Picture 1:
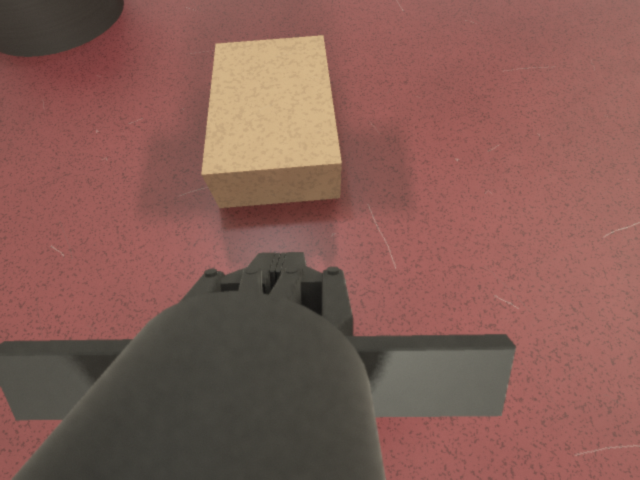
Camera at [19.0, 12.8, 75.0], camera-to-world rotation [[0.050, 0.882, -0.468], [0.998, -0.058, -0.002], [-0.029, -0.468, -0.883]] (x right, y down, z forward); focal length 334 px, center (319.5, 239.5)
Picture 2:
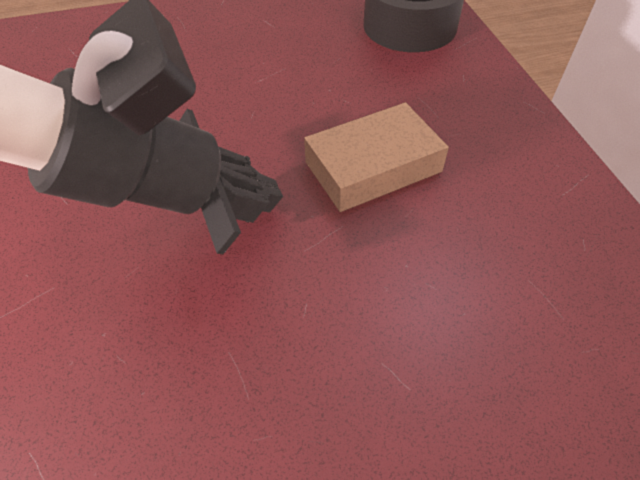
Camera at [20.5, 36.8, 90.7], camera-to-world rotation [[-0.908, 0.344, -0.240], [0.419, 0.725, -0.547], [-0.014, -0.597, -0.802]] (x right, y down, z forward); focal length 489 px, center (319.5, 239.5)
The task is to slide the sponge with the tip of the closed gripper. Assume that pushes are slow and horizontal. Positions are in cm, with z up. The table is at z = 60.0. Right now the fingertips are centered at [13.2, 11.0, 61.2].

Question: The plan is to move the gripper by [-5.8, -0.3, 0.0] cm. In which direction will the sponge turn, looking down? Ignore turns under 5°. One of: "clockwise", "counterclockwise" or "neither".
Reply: neither
